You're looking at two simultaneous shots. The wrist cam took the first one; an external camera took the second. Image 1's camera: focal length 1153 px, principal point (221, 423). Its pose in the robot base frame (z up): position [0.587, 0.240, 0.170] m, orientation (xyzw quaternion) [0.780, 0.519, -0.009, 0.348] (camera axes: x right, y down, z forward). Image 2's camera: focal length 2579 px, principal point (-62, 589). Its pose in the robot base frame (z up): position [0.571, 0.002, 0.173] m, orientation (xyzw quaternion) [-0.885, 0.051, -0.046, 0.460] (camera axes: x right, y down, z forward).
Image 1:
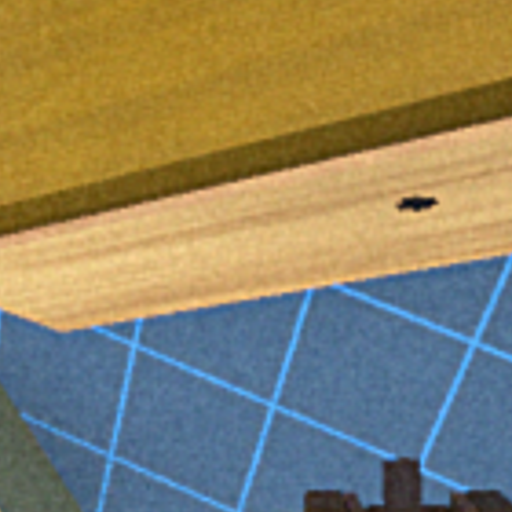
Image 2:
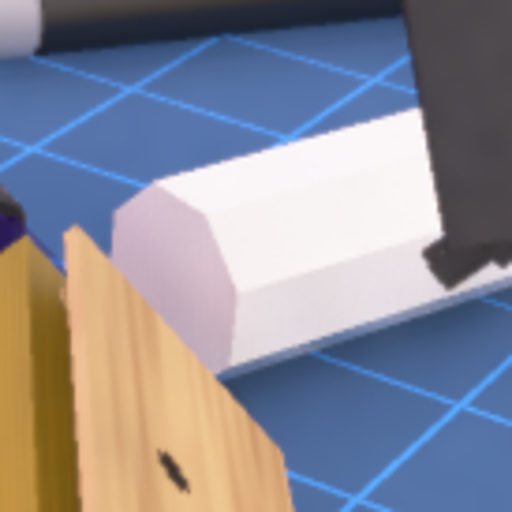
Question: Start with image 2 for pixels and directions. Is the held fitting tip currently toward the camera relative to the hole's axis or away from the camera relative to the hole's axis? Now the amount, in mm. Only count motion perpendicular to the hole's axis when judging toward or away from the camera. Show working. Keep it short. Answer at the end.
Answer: Image 2: leading end at (434, 271), hole at (173, 471)
Image 1: leading end at (401, 460), hole at (416, 203)
Let g be the gap along the axis, d the offset away from image 2's camera, and s the offset downward in image 2
s ≈ -1.6 mm
In image 2 it looks 27.4 mm out along the axis: 0.96 g + 0.28 d = 27.4
In image 1 it looks -2.5 mm across the axis (right is positive): 0.99 d - 0.14 s = -2.5
Solving: g = 29.3 mm, d = -2.8 mm
Answer: 2.8 mm toward

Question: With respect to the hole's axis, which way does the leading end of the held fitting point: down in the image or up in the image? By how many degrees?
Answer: 0 degrees

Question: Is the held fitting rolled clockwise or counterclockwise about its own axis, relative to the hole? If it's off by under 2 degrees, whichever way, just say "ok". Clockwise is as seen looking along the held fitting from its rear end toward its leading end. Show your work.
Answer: Across its leading end, its midline runs from (420, 251) to (448, 290)
Matched to the hole, that would run from (421, 254) to (448, 287)
So it's rolled about 22° clockwise
Answer: clockwise
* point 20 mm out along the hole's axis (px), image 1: (422, 377)
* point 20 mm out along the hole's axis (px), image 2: (358, 345)
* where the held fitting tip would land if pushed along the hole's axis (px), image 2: (156, 461)
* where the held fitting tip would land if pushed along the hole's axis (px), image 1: (393, 198)

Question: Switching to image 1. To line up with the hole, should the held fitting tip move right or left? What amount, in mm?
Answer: 2.6 mm right

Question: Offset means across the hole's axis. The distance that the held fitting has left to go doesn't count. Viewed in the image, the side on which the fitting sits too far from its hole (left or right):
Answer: Left
